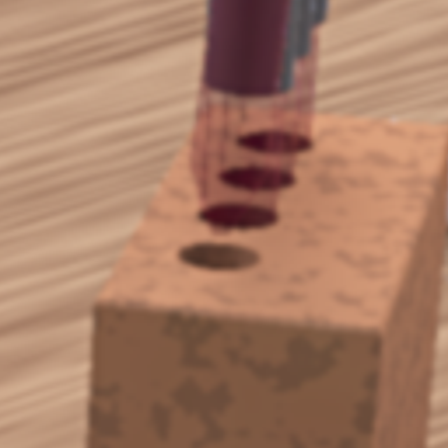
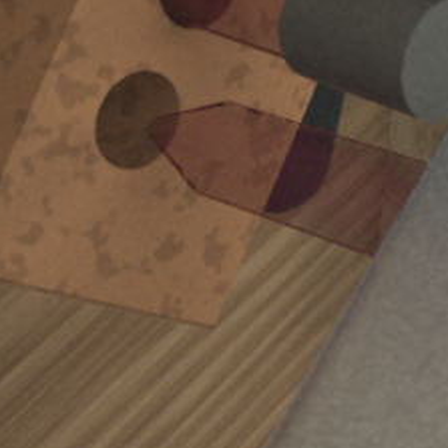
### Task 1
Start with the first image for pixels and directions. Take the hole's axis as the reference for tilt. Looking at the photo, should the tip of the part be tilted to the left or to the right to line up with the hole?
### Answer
To the right.
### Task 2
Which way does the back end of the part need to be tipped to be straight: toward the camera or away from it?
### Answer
The back end needs to be tipped toward the camera.
